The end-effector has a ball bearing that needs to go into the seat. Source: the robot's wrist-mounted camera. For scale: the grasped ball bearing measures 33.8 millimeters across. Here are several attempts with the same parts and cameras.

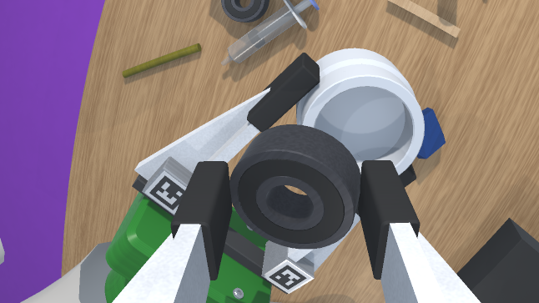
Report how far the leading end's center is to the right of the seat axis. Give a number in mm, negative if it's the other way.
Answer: -21
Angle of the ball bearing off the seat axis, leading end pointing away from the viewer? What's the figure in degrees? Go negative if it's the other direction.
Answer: -4
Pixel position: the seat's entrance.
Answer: [364, 135]
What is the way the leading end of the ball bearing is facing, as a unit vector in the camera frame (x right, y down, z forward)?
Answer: [0.28, -0.59, 0.76]

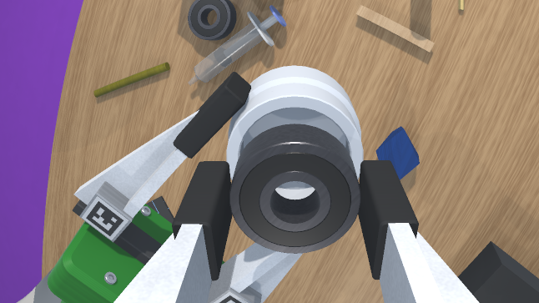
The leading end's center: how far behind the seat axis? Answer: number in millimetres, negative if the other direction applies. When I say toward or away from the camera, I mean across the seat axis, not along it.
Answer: 0
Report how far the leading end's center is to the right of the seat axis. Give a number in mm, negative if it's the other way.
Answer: 0
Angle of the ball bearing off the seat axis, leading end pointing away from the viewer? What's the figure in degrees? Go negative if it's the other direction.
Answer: 0
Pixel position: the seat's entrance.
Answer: [294, 161]
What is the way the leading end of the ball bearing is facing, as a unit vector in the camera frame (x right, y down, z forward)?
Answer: [0.01, -0.46, 0.89]

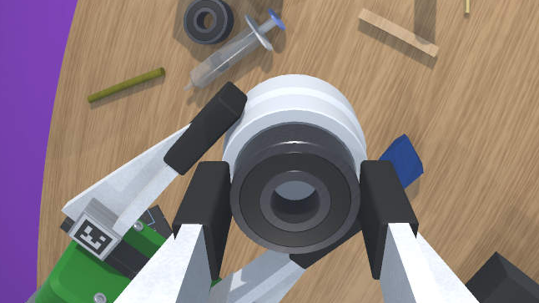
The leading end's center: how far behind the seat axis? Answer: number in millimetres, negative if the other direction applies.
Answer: 0
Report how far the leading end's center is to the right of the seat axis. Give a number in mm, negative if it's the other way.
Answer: 0
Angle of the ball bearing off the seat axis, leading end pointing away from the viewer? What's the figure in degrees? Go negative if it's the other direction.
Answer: 0
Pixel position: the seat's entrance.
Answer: [294, 180]
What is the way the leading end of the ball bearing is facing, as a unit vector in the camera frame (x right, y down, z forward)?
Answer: [0.01, -0.45, 0.89]

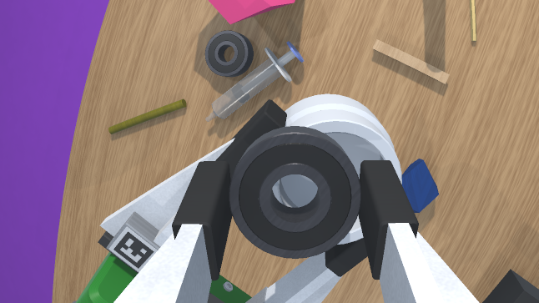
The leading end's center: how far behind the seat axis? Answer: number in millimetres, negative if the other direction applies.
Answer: -6
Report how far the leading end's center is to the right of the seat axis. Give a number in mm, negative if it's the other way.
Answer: -11
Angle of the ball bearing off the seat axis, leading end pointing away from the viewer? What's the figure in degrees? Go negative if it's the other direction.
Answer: +8
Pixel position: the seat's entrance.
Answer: [334, 187]
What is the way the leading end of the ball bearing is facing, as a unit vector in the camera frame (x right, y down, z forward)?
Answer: [0.01, -0.23, 0.97]

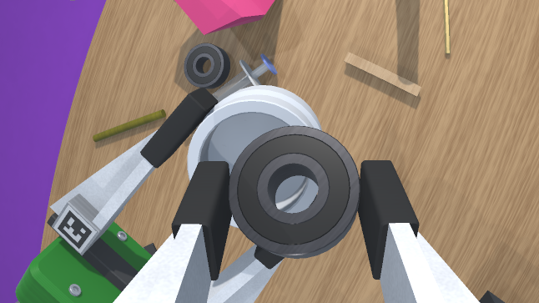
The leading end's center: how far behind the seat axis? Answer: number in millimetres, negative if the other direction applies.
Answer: +1
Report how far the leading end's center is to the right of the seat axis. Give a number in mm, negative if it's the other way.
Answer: +15
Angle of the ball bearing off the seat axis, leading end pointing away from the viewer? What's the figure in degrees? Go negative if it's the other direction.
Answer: +31
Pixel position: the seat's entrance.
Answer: [253, 168]
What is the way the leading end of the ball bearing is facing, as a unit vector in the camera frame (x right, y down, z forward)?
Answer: [0.13, 0.28, 0.95]

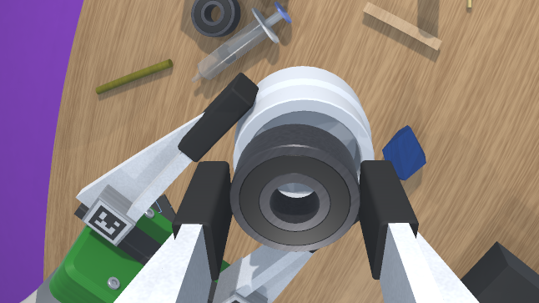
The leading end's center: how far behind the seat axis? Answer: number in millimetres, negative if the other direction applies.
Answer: 0
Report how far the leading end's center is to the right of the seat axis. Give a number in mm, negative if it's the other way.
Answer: -2
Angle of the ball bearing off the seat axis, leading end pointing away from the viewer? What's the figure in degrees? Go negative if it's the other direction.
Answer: -3
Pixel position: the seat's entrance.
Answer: [304, 166]
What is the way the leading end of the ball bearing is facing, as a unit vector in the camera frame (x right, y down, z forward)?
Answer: [0.05, -0.51, 0.86]

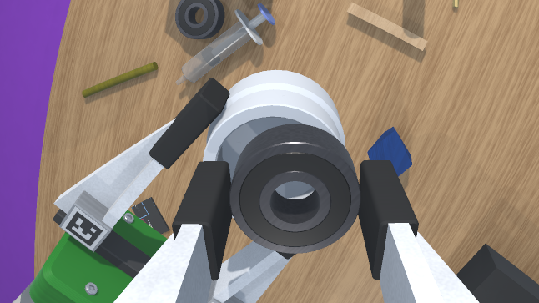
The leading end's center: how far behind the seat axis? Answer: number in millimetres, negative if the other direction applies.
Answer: 0
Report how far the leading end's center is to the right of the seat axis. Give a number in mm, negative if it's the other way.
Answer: +6
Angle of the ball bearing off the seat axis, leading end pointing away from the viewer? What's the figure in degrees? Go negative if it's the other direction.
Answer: +1
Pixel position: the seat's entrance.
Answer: [274, 172]
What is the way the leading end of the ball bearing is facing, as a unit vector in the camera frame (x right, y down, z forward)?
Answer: [0.01, -0.46, 0.89]

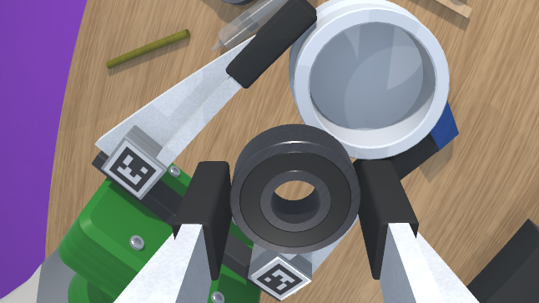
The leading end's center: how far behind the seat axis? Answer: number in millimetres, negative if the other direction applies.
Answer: +20
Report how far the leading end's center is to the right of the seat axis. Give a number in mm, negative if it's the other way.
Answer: -27
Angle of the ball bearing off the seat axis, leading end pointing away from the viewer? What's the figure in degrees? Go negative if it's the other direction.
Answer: 0
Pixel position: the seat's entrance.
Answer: [374, 88]
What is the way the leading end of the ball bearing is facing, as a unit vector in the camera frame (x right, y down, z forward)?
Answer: [-0.03, -0.45, 0.89]
